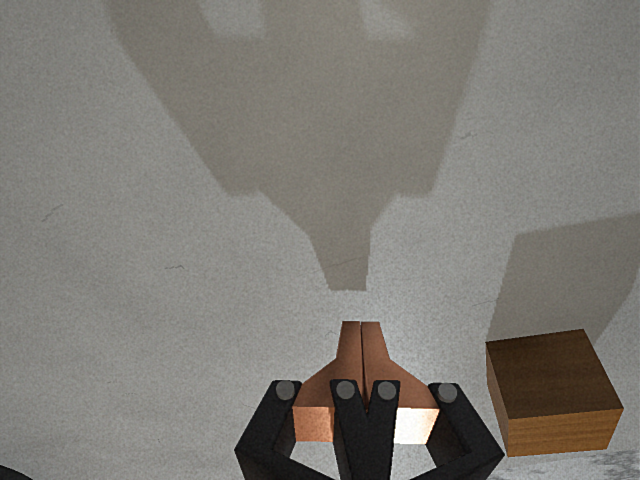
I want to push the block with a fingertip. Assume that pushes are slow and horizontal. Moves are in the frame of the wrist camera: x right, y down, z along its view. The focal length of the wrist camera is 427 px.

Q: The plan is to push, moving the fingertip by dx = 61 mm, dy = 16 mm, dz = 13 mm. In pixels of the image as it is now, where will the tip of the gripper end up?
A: [533, 378]

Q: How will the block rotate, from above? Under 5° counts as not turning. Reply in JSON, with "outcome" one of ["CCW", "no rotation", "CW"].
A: {"outcome": "CW"}
